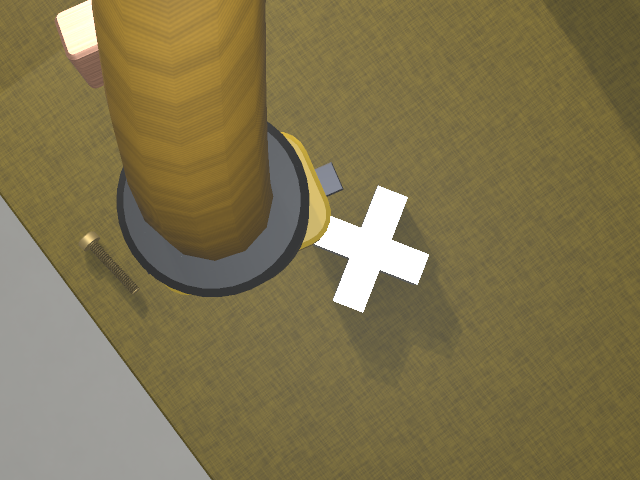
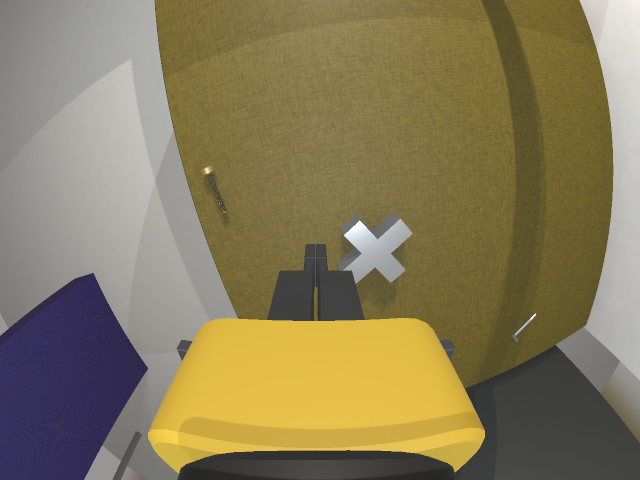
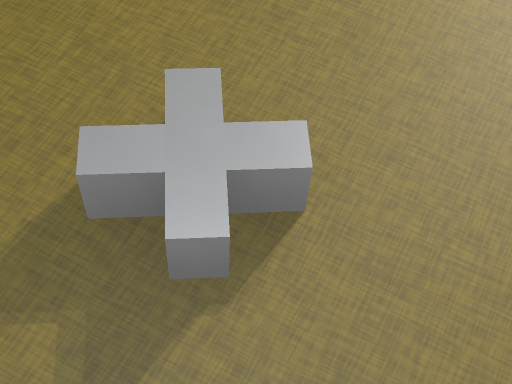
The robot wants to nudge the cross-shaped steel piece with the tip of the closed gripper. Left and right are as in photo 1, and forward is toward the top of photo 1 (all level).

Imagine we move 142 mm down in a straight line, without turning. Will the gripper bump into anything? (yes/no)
yes
